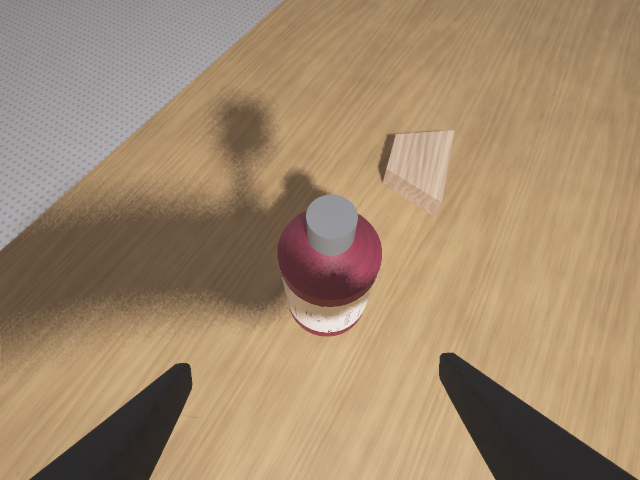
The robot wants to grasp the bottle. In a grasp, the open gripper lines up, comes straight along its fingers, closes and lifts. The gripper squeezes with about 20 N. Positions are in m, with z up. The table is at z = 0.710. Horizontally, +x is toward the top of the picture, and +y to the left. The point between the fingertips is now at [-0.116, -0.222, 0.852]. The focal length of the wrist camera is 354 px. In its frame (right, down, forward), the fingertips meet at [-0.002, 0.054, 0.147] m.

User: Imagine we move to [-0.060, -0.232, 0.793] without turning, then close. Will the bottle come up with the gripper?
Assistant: No.

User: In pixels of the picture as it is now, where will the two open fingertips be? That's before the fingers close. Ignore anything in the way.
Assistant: [251, 293] and [413, 287]

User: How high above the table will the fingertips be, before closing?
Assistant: 0.083 m

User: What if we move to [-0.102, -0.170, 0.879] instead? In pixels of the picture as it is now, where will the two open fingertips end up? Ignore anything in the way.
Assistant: [31, 322] and [315, 312]

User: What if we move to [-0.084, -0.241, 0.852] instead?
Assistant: [247, 299] and [470, 291]

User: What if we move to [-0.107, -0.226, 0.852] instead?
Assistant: [205, 353] and [446, 344]

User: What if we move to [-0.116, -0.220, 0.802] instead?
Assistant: [217, 387] and [408, 379]

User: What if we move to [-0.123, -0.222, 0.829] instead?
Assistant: [204, 398] and [426, 388]

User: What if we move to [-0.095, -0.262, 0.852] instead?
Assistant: [291, 325] and [521, 316]

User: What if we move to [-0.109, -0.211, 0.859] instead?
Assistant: [161, 353] and [414, 344]
